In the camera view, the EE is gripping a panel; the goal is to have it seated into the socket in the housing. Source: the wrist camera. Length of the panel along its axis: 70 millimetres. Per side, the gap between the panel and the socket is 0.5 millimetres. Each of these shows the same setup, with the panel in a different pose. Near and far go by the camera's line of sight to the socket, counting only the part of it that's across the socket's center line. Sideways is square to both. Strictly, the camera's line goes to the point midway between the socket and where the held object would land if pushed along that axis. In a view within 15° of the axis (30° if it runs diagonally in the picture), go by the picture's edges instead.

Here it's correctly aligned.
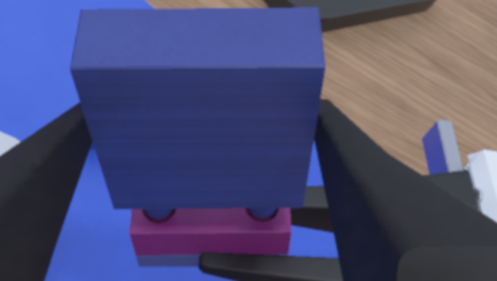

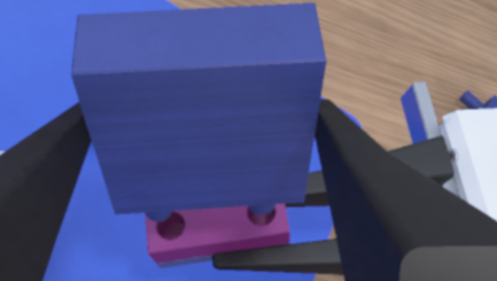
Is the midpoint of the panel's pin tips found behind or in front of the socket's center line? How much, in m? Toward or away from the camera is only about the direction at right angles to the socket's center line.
In front, 0.0032 m
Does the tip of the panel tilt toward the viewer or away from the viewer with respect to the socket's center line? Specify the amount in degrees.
Toward, 9.2°
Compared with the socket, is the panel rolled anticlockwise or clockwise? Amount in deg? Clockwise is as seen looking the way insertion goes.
Clockwise, 3.3°
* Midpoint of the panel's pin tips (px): [210, 206]

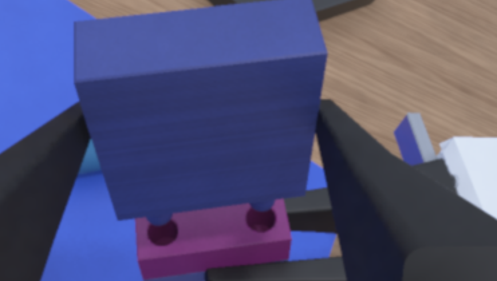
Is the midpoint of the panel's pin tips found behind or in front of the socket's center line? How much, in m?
Behind, 0.0005 m
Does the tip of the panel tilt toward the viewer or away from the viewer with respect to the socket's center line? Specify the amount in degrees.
0.0°
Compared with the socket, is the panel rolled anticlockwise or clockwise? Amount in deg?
0.0°
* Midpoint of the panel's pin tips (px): [210, 206]

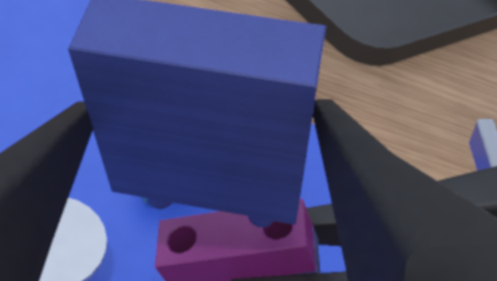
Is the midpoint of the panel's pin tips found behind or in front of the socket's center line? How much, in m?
Behind, 0.0028 m
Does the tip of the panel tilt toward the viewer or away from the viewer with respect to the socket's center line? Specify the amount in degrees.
Away, 12.5°
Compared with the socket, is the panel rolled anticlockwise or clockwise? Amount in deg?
Clockwise, 11.7°
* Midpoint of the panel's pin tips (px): [210, 206]

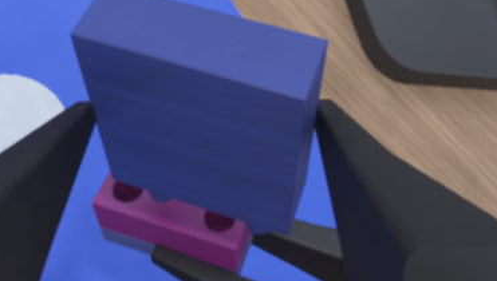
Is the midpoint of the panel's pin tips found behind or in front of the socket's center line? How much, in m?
In front, 0.0055 m
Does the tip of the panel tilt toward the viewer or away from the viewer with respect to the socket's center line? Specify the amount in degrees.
Away, 2.0°
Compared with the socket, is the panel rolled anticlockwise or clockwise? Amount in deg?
Clockwise, 0.3°
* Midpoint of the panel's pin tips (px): [210, 206]

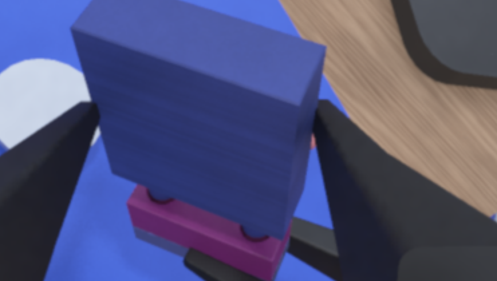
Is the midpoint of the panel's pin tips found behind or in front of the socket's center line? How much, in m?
Behind, 0.0001 m
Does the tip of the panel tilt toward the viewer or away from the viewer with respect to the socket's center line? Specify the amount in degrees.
Toward, 0.1°
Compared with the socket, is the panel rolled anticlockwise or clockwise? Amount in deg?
0.0°
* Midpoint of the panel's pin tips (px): [209, 206]

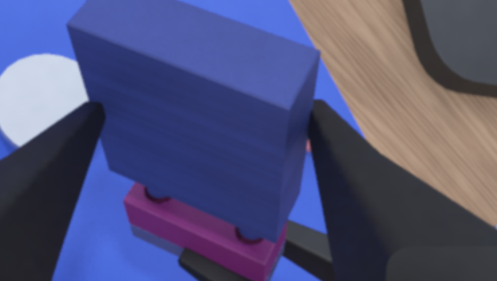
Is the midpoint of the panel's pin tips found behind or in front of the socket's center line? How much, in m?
0.0000 m
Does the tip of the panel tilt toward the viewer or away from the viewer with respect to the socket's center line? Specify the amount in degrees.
0.0°
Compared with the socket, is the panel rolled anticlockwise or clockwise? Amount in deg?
0.0°
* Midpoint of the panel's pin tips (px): [205, 206]

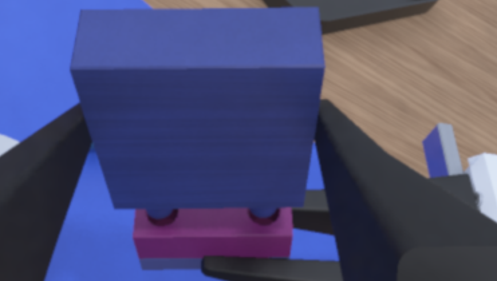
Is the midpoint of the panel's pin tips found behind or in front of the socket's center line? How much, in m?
Behind, 0.0001 m
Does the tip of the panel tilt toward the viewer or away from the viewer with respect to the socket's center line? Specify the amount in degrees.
0.0°
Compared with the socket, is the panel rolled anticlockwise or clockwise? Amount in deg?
0.0°
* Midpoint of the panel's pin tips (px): [211, 206]
